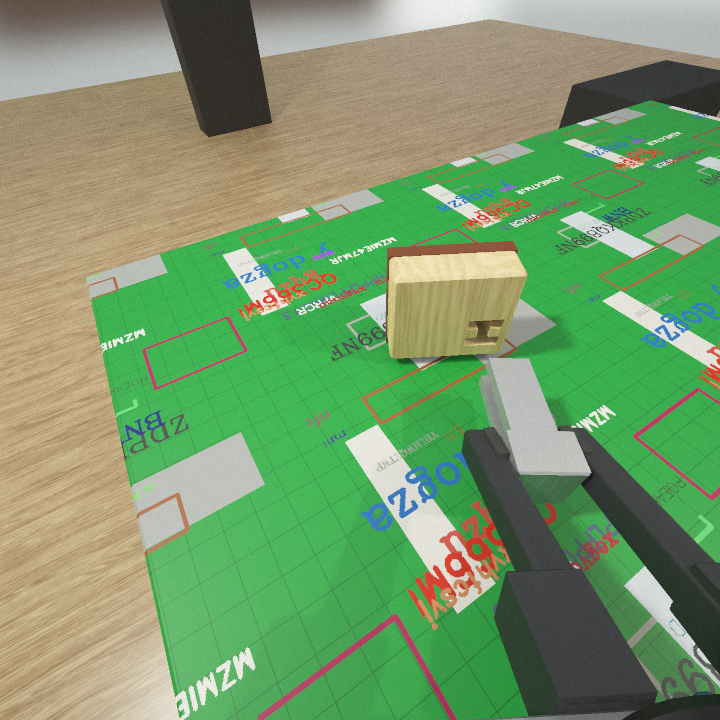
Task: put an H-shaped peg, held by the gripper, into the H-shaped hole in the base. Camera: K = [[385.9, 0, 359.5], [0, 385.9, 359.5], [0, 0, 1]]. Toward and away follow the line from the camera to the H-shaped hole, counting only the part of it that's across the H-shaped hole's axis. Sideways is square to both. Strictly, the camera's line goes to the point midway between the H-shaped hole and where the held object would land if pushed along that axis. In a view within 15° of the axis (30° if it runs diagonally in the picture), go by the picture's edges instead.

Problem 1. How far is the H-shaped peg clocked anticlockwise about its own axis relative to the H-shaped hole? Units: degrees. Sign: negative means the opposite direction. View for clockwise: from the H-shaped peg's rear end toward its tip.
-3.7
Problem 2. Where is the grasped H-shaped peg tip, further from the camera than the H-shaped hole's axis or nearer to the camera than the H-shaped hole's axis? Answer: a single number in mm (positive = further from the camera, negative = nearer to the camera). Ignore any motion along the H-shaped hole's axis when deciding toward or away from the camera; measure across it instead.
-6
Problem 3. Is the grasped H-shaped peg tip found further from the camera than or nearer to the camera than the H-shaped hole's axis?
Nearer
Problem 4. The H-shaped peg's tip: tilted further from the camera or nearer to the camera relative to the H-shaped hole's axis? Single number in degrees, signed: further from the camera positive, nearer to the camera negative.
2.5
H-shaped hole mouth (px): (483, 333)
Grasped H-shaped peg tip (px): (502, 371)
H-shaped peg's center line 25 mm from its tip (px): (514, 407)
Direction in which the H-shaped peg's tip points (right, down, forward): [0.00, -0.73, 0.68]
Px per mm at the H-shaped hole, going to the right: 1.6
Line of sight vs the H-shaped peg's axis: 51.9°
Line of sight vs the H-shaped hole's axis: 48.5°
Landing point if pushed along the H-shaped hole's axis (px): (485, 325)
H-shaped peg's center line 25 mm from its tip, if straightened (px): (516, 408)
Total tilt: 3.1°
